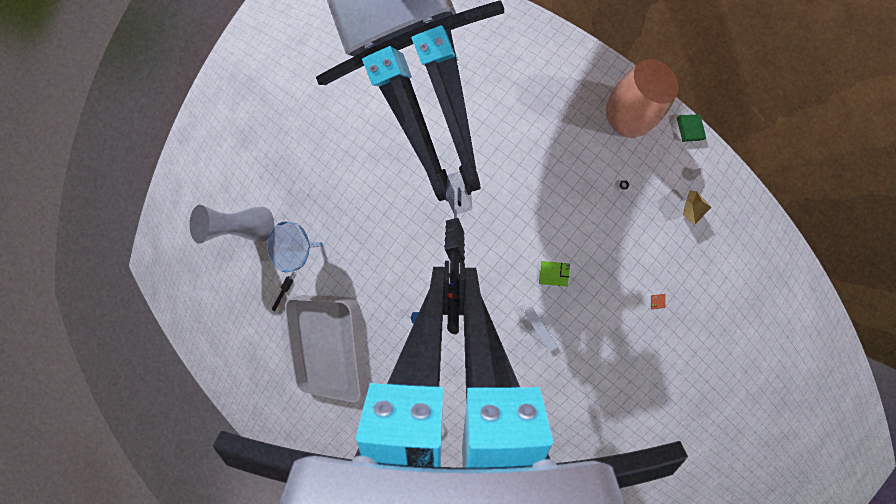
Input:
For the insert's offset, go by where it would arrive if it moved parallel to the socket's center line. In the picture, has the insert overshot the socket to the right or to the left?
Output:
It has overshot to the left.
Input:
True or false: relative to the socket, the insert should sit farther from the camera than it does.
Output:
False
